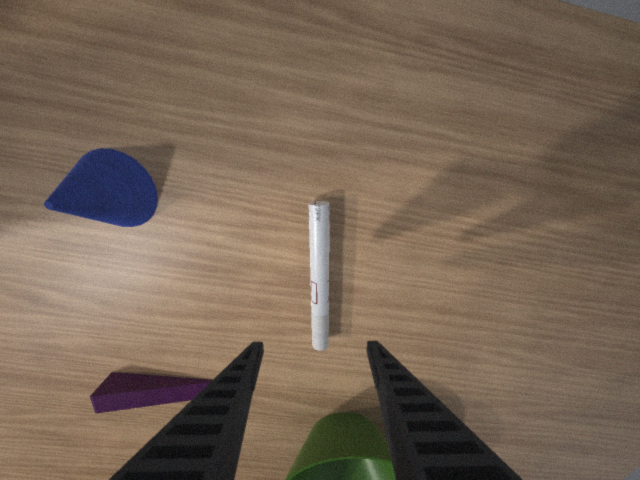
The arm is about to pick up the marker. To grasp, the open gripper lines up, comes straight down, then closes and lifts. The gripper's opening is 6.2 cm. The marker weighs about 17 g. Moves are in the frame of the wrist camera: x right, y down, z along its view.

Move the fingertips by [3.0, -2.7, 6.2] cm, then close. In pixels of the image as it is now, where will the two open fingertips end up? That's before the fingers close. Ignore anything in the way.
[315, 283] and [386, 283]

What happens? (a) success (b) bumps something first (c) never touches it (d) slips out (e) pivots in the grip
b

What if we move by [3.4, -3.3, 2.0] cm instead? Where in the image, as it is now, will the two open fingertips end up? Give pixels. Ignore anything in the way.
[319, 285] and [409, 285]

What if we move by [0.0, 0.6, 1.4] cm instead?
[268, 345] and [362, 344]

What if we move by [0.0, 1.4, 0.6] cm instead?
[266, 363] and [364, 362]

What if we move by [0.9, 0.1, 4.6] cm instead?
[289, 321] and [366, 321]

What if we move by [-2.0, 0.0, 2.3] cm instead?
[243, 331] and [332, 330]

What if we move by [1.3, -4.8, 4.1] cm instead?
[293, 260] and [373, 260]
